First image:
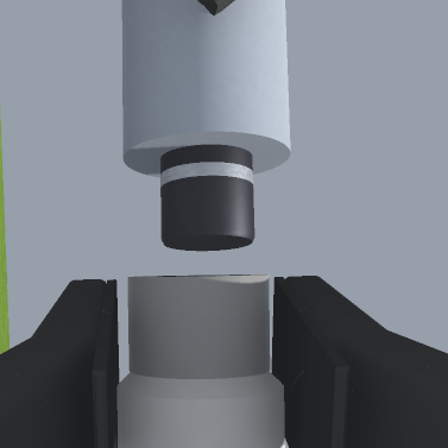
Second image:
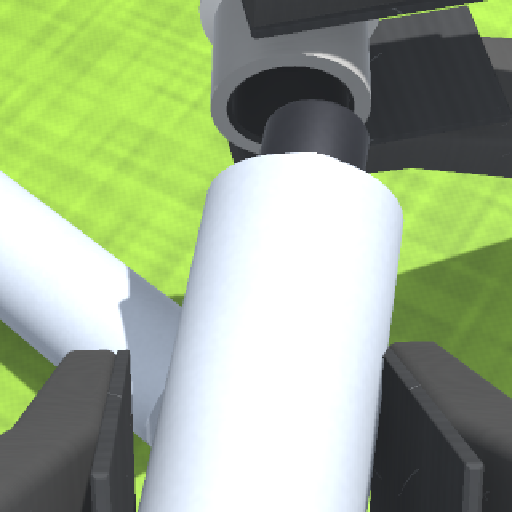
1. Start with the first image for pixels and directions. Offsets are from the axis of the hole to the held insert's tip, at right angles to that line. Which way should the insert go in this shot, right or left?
It should go left.
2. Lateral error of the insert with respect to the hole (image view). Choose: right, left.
Right
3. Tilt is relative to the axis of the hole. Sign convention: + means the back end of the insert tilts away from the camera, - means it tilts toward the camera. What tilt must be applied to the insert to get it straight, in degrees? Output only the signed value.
-9
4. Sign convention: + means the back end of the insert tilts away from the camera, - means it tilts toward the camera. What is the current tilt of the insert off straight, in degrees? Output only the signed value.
+9
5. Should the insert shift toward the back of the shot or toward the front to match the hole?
Toward the back
